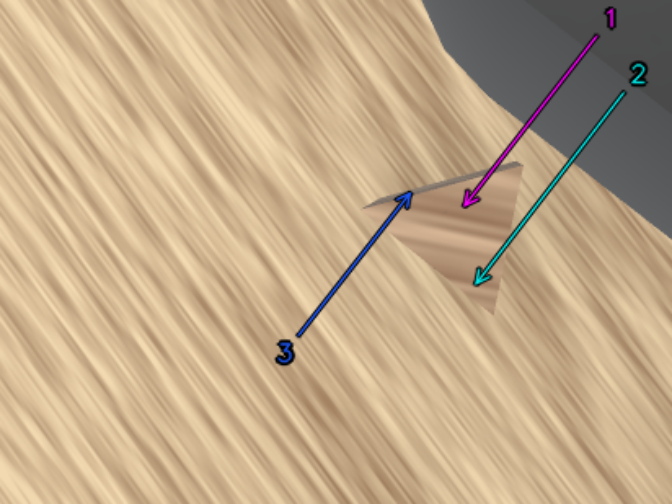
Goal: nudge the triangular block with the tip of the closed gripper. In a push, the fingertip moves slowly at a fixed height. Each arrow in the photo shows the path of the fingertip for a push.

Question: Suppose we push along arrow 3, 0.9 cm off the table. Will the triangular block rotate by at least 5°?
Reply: Yes
